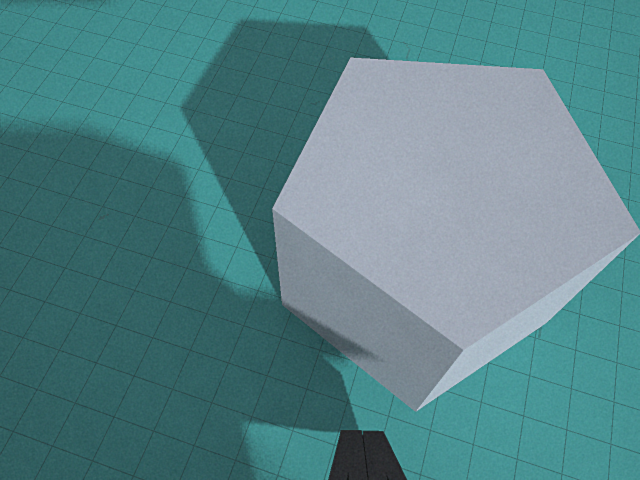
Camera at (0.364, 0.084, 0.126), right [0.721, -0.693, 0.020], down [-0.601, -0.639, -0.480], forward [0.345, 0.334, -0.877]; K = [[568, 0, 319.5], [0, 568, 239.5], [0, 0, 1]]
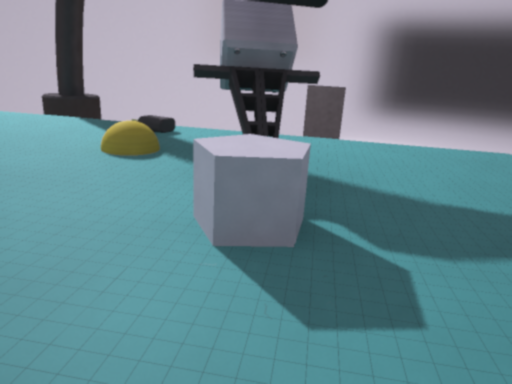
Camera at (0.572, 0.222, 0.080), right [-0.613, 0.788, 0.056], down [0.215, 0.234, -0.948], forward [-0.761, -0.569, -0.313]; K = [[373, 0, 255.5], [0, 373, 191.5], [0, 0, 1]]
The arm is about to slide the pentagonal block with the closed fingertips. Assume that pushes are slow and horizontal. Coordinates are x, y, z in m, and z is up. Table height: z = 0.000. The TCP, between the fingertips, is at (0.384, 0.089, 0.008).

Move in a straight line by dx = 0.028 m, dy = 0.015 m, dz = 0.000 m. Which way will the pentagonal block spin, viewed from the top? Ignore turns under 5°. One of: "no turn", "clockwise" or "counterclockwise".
no turn

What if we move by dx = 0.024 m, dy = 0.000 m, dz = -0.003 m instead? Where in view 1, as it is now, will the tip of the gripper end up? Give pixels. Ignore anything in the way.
(436, 369)

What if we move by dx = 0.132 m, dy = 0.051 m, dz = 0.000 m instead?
(541, 7)

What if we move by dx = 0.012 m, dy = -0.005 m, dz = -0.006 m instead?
(413, 428)

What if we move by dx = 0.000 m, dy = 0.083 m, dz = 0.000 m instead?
(118, 188)

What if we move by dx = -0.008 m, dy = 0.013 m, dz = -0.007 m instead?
(287, 432)
